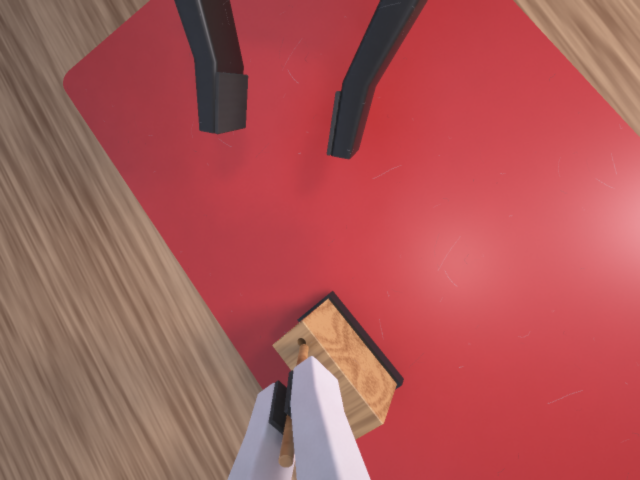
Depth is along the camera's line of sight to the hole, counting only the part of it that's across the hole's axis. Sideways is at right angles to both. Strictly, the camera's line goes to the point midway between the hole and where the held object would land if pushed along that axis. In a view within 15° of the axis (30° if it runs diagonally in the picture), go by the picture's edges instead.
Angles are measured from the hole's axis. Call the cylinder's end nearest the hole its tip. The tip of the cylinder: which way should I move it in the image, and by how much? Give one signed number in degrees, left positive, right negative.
-16°
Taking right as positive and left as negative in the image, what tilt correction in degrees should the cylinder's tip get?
16°
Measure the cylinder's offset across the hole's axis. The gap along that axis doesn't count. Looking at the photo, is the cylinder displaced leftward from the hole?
No
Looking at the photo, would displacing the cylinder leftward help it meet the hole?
Yes
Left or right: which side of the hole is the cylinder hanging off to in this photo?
right
